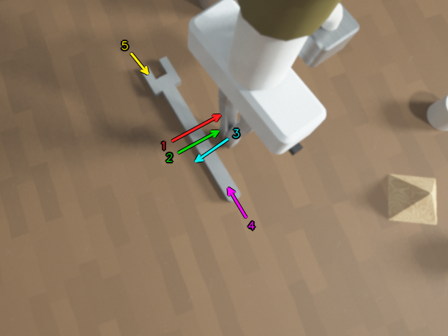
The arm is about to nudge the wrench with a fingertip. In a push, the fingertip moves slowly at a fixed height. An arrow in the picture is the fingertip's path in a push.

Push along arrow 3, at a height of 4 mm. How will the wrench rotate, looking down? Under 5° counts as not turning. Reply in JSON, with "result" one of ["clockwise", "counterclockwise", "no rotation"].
{"result": "clockwise"}

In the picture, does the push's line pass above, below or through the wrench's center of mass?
Below it

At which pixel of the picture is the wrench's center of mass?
(189, 123)

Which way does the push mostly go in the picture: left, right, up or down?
left

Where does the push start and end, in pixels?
From (227, 139) to (196, 161)
